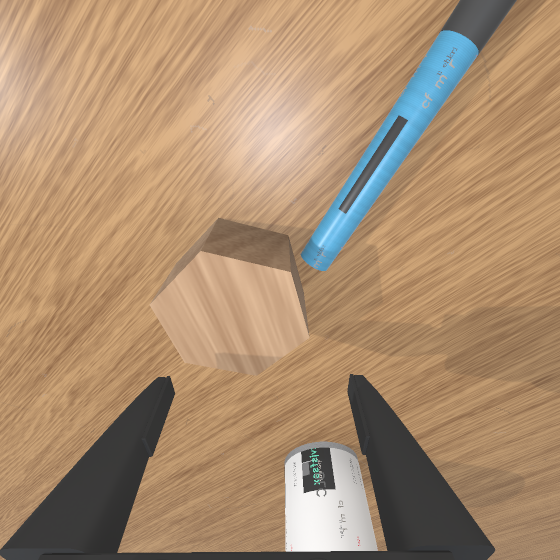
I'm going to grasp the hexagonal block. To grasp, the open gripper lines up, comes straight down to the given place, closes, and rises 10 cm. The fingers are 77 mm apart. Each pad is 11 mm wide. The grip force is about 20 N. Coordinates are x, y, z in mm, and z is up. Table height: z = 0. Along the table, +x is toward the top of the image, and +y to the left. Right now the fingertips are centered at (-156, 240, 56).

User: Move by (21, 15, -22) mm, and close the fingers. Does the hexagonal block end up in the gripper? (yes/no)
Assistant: yes

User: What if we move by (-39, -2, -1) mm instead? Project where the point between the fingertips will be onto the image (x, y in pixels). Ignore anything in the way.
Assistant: (267, 434)

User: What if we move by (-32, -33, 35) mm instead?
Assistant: (341, 510)
